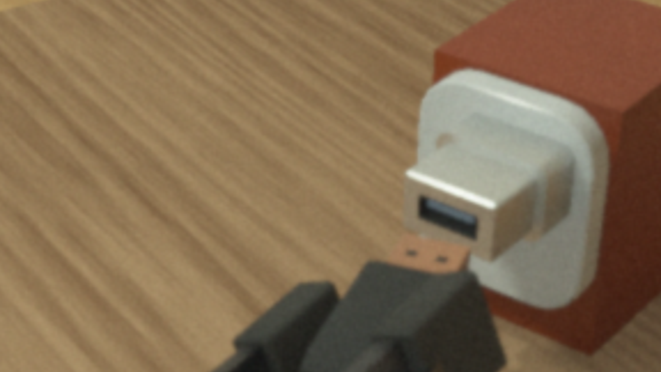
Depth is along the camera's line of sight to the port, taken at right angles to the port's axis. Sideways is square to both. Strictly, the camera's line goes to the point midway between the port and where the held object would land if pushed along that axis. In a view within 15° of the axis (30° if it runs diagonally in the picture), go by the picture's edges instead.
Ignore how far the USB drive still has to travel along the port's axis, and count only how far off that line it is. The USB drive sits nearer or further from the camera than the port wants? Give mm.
Nearer, 2.8 mm.

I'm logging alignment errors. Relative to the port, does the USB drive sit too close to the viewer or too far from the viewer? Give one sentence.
It sits too close to the viewer.

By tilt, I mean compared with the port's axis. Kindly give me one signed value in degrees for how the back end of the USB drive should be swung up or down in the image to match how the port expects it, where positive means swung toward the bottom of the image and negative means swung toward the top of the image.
-13°

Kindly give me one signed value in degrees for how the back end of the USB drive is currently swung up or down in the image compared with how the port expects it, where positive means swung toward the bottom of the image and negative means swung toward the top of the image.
+13°

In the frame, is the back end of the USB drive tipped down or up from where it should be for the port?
down

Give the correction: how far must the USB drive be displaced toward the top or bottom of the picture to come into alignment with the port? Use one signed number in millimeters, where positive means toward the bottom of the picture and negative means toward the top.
-3.4 mm

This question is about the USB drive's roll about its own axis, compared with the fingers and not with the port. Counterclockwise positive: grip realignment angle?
+25°

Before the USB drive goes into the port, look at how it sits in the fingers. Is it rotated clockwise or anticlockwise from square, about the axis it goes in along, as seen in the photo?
It's rotated clockwise from square.

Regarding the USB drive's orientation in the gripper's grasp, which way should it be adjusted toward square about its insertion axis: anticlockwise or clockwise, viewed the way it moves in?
Anticlockwise

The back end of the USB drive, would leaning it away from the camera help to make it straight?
Yes

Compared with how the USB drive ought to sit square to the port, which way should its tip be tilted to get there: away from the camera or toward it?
Toward it
